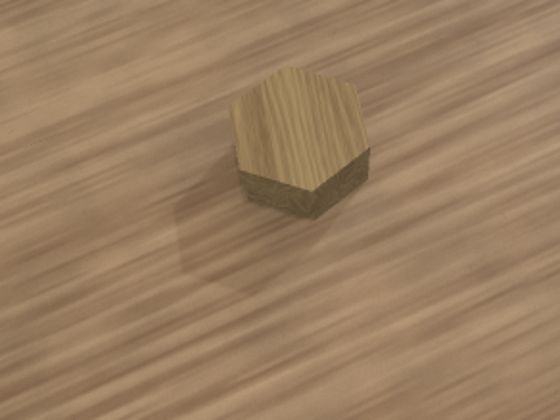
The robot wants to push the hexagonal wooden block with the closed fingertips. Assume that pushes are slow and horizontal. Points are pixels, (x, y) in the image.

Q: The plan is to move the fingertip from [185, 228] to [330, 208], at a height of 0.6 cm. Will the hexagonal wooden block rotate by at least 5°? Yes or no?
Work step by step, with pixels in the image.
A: In the image, it goes mostly right.
The center of mass is at [300, 143]. Projected to the push's height, it's at [301, 152].
The push's line passes below the center of mass.
Pushing right, below the center of mass, turns it counterclockwise.
Answer: Yes
